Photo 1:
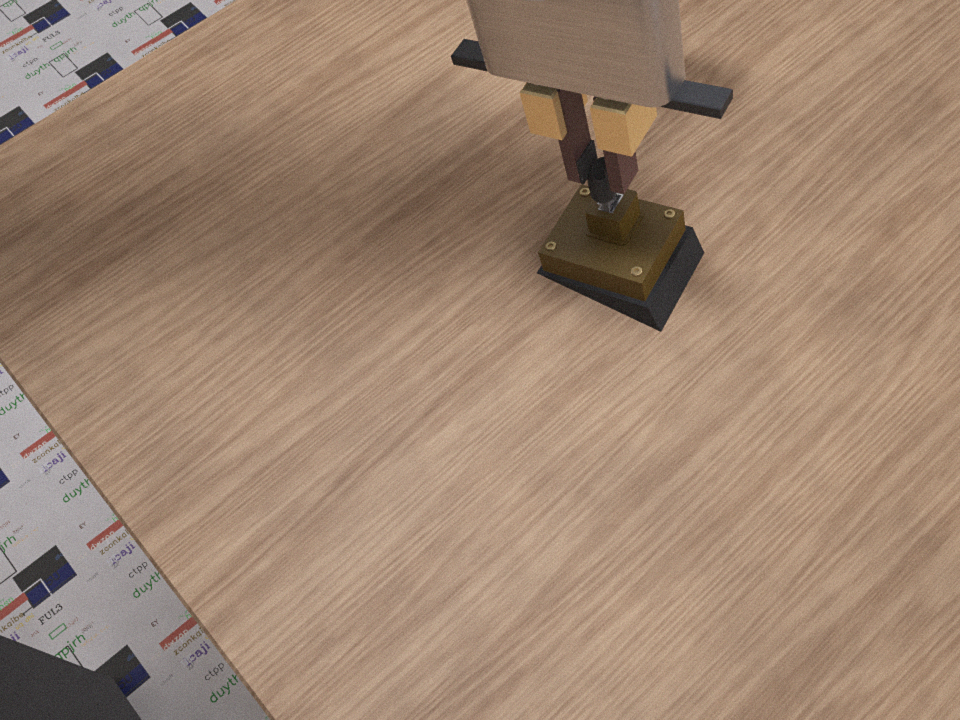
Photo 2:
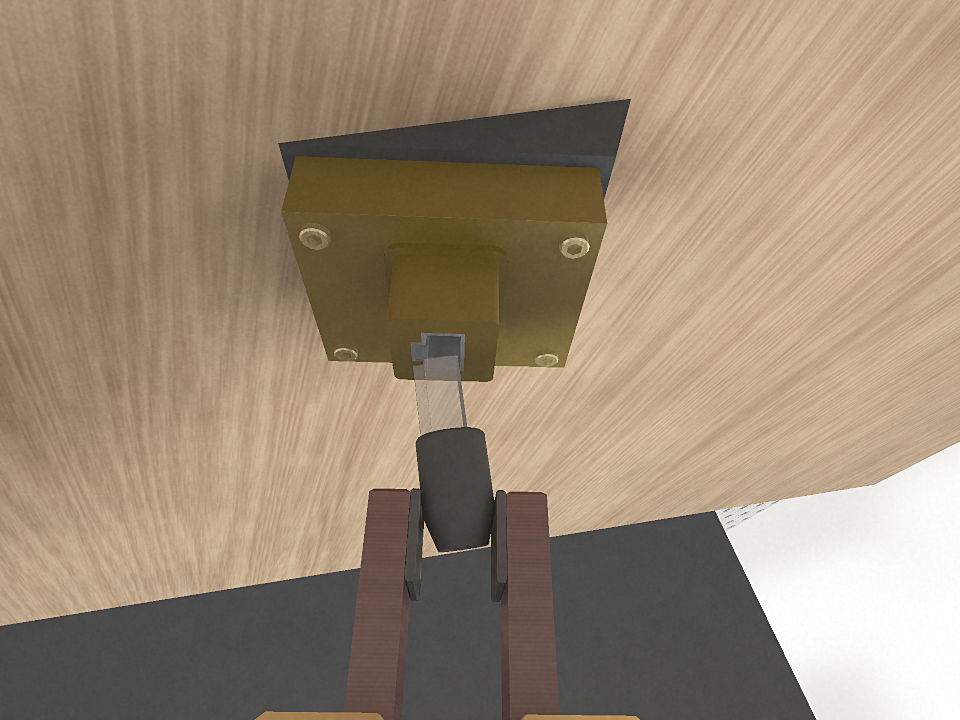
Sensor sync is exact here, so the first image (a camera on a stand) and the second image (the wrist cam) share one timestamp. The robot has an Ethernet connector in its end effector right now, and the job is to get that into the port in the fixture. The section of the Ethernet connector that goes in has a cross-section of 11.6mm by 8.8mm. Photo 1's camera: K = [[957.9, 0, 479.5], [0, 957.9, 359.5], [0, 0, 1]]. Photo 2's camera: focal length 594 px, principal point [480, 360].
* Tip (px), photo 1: [608, 200]
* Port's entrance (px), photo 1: [610, 202]
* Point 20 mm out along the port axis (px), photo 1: [605, 175]
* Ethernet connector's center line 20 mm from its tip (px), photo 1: [604, 183]
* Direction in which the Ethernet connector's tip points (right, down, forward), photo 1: [0.21, 0.30, 0.93]
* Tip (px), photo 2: [440, 366]
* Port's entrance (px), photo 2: [443, 352]
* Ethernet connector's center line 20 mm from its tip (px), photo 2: [452, 464]
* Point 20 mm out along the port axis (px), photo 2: [438, 443]
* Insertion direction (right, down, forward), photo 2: [0.01, -0.84, 0.55]
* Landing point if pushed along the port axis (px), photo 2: [441, 356]
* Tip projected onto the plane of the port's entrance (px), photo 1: [608, 203]
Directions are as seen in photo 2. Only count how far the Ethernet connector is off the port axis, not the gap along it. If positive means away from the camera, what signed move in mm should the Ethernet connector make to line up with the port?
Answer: -1.5 mm
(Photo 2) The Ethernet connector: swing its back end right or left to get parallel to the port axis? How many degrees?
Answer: Left, 9°
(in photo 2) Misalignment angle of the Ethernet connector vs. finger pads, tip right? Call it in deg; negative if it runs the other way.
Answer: -9
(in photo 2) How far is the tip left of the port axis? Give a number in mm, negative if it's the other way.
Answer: 0.4
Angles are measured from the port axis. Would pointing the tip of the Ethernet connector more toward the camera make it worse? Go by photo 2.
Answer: Yes
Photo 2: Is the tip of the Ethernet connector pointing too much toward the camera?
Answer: Yes
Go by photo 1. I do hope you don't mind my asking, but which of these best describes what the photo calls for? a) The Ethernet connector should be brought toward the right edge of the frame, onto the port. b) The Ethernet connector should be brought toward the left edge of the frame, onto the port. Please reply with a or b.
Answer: a
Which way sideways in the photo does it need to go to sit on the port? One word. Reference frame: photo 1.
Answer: right
